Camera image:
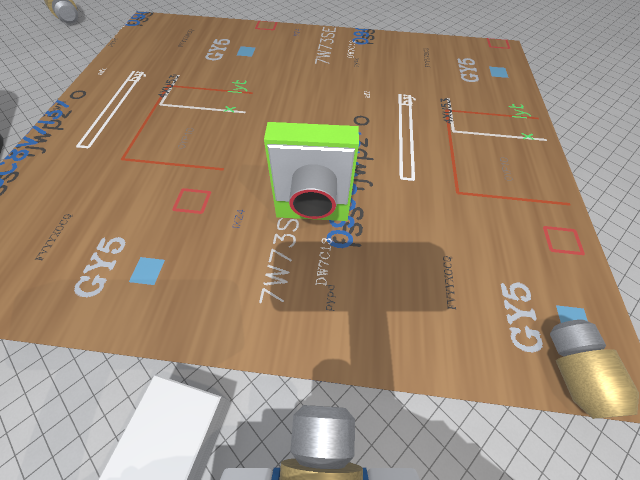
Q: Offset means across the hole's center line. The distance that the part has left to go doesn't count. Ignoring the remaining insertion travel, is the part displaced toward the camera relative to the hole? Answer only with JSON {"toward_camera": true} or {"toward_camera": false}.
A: {"toward_camera": true}
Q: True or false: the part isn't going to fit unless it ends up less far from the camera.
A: False
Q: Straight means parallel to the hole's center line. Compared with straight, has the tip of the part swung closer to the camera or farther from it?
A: closer
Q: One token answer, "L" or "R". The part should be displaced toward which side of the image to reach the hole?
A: L
